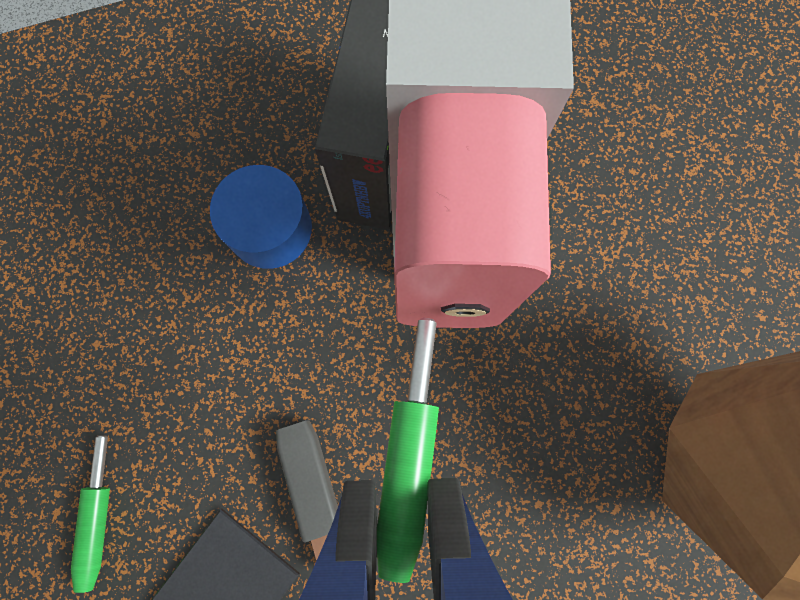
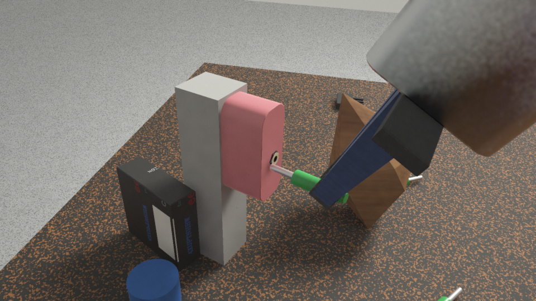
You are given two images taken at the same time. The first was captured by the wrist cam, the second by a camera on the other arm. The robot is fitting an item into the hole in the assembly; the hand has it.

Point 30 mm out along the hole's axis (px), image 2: [319, 175]
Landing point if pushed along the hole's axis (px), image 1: [427, 312]
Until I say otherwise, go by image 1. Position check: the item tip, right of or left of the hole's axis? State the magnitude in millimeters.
8.0 mm left
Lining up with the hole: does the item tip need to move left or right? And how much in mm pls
8.0 mm right
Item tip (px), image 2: [270, 166]
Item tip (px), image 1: [427, 319]
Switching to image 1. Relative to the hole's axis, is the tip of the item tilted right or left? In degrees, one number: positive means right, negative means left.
6
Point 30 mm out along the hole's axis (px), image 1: [464, 460]
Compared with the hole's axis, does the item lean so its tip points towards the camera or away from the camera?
Away
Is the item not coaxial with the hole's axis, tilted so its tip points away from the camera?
Yes
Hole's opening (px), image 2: [275, 159]
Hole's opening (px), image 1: [465, 312]
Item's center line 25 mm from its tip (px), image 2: [305, 181]
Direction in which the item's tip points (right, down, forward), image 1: [0.14, -0.96, 0.25]
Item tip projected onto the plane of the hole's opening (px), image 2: [268, 165]
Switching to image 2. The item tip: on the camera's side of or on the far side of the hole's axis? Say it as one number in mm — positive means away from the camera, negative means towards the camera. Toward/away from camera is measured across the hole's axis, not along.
-6.0
